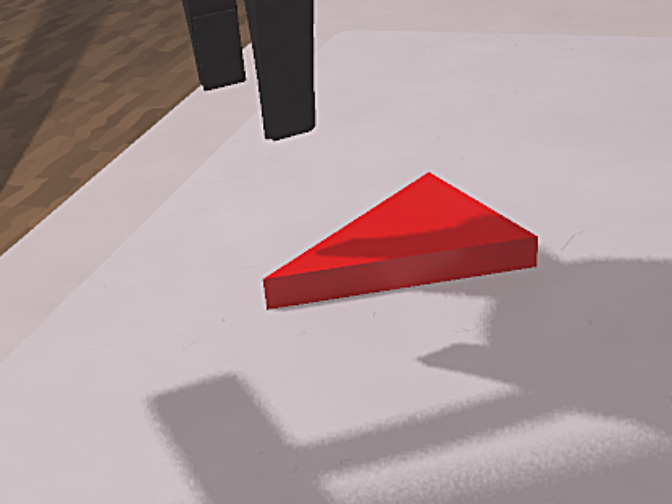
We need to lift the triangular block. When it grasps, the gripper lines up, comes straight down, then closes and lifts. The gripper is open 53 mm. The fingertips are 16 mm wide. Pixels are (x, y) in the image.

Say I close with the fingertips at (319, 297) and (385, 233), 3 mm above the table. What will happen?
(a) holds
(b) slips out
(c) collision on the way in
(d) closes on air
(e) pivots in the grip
c
